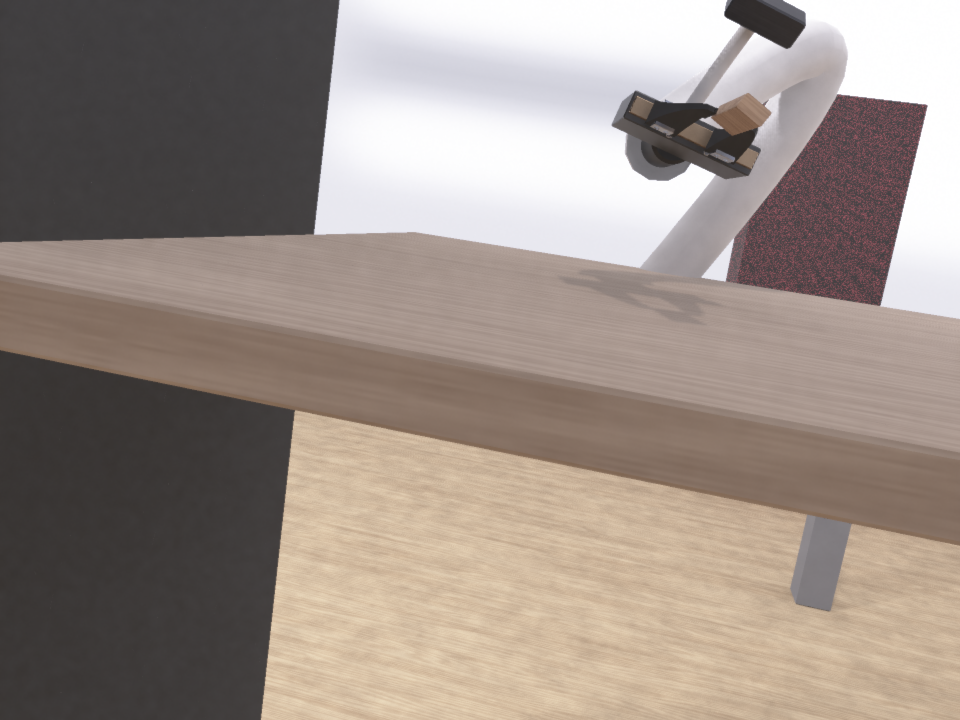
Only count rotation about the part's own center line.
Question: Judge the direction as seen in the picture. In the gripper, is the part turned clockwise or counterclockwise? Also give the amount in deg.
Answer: 14° clockwise
